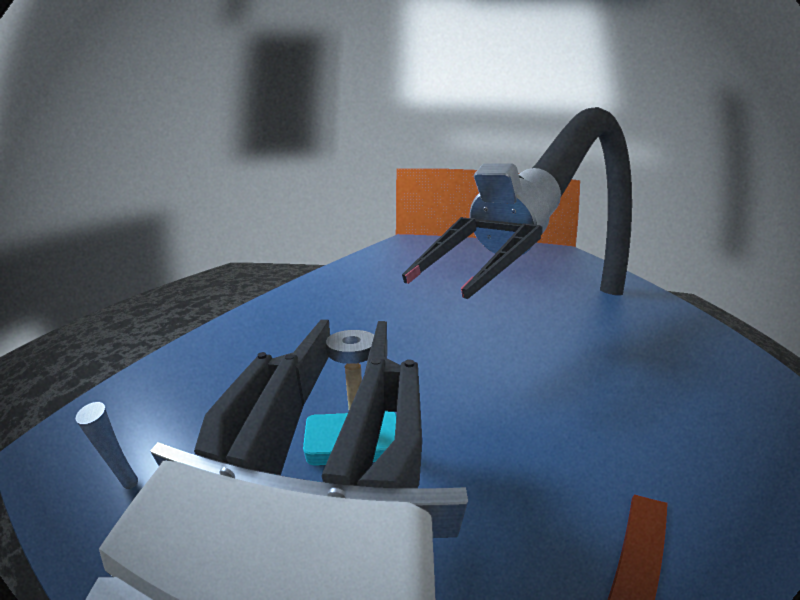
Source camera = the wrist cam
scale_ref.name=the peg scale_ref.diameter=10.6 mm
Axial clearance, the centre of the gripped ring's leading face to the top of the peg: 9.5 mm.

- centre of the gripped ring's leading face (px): x=352, y=351
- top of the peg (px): x=352, y=364
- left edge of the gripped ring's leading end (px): x=327, y=352
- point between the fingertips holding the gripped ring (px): x=353, y=337
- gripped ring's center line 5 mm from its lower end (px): x=351, y=344
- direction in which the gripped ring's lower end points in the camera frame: [-0.01, 0.96, 0.29]
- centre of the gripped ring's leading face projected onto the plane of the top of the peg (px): x=352, y=364
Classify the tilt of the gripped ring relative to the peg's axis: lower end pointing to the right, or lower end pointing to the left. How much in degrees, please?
0°
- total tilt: 0°
